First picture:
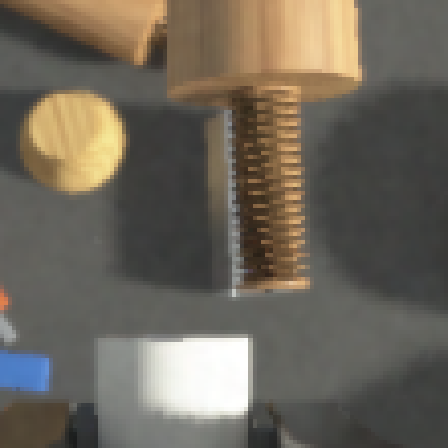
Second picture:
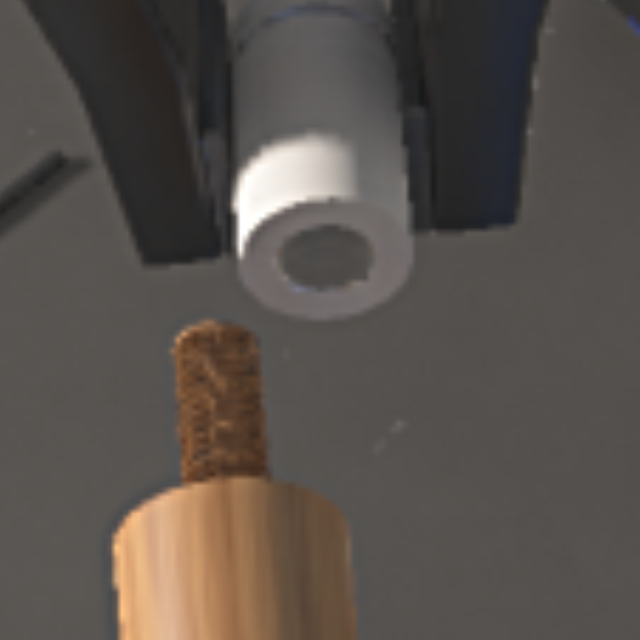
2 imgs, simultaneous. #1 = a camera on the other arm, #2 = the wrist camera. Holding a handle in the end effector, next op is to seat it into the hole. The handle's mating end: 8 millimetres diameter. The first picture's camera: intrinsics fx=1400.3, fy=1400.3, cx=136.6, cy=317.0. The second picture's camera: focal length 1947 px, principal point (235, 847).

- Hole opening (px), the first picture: (172, 338)
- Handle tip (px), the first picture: (271, 288)
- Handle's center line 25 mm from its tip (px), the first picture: (261, 52)
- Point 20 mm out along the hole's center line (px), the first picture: (171, 142)
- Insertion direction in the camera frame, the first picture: [0.00, 1.00, 0.02]
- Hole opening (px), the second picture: (325, 260)
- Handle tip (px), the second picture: (215, 347)
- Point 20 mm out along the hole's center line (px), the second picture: (337, 442)
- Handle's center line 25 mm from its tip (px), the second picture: (235, 584)
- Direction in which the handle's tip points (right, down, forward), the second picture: [-0.07, -0.92, 0.39]
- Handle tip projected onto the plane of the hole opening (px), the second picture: (214, 303)
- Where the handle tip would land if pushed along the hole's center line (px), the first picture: (271, 336)
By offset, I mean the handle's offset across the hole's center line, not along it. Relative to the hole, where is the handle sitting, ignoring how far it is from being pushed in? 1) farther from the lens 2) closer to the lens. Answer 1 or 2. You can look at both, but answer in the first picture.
1
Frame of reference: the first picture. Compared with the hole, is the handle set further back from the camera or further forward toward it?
Further back
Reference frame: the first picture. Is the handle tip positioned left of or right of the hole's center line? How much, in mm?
Right, 10.3 mm
